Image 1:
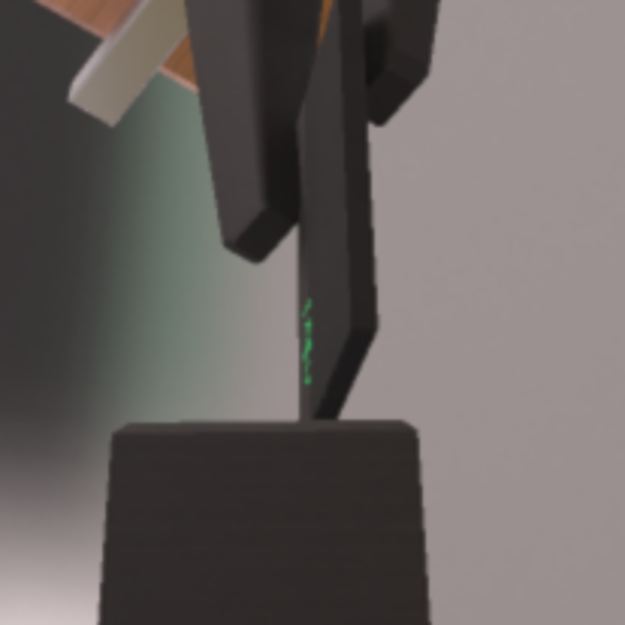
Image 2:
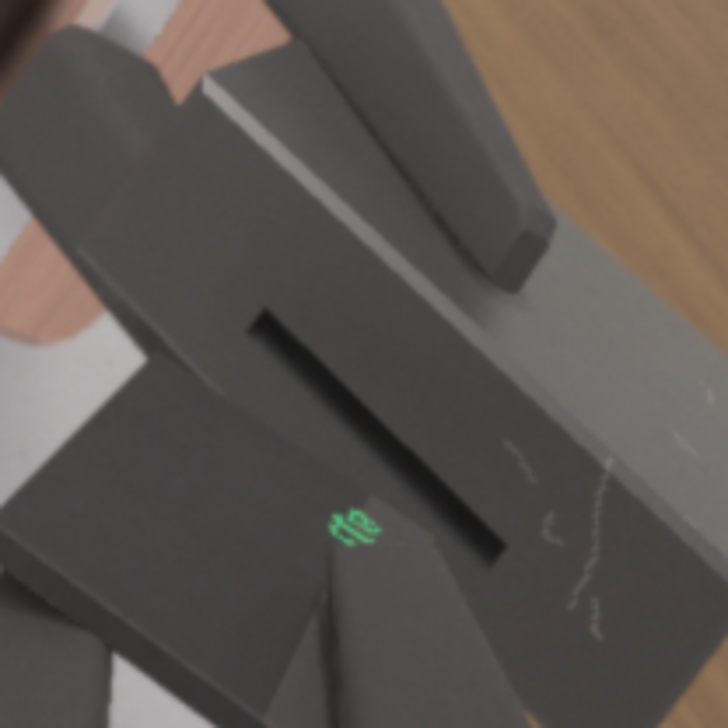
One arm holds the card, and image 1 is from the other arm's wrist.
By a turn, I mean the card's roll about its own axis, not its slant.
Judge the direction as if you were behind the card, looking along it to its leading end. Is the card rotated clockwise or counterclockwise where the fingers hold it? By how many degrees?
27 deg clockwise
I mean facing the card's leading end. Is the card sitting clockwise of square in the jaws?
no
